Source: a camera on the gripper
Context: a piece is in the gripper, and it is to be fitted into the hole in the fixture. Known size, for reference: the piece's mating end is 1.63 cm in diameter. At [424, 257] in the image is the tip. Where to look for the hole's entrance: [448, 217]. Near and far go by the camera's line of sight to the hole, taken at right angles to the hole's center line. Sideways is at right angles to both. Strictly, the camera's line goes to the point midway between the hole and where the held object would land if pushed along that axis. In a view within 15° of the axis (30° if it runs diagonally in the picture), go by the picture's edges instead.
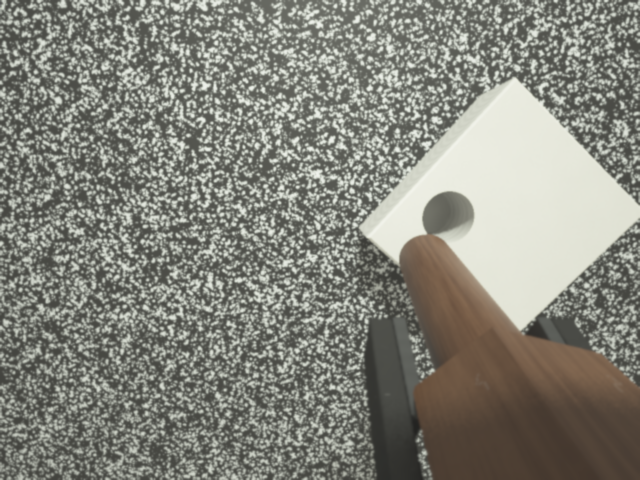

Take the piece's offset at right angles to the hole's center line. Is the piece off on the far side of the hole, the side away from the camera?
No
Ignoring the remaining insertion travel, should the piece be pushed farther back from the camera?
Yes.
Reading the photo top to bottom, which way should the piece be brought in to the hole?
Toward the top
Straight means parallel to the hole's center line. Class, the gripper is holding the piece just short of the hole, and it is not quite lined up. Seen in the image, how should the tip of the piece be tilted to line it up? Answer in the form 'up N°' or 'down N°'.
down 9°
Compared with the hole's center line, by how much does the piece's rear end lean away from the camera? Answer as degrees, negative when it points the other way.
-3
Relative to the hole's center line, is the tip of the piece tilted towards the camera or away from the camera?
Away
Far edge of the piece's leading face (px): [442, 266]
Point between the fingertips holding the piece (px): [460, 336]
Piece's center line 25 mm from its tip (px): [443, 291]
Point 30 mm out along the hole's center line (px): [490, 229]
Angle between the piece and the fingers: 25 degrees
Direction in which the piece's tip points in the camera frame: [0.11, -0.28, 0.95]
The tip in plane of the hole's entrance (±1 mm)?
No
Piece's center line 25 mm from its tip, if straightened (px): [455, 279]
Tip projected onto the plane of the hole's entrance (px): [412, 248]
